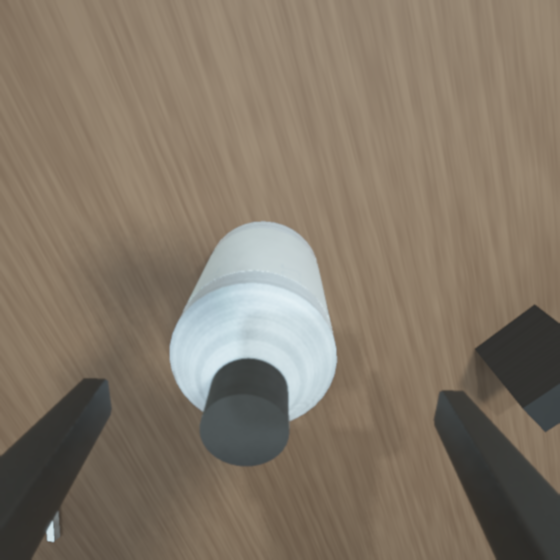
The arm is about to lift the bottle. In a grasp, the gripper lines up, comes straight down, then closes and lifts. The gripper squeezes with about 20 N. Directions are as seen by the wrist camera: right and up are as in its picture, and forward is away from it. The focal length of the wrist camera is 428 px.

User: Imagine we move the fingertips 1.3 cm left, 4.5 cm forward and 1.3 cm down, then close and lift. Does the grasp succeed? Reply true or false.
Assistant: true
